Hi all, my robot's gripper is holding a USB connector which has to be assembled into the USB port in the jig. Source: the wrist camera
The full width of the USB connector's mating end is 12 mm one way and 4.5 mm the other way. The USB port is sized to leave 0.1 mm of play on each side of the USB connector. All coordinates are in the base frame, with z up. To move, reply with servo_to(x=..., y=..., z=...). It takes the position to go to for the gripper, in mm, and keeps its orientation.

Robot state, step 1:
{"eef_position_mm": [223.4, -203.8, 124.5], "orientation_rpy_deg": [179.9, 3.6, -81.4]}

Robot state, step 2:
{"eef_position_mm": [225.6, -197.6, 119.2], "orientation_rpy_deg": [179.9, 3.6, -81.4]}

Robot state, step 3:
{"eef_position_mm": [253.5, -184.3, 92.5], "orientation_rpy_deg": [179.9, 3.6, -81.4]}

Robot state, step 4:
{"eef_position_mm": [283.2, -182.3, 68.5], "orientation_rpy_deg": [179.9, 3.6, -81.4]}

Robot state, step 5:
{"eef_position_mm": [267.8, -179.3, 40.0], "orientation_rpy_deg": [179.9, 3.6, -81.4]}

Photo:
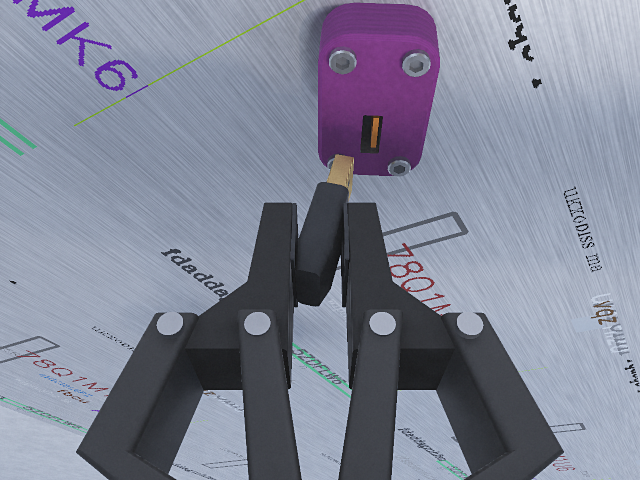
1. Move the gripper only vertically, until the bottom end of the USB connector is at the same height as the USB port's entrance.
servo_to(x=267.8, y=-179.3, z=31.2)

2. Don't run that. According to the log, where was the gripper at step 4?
[283.2, -182.3, 68.5]

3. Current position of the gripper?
[267.8, -179.3, 40.0]
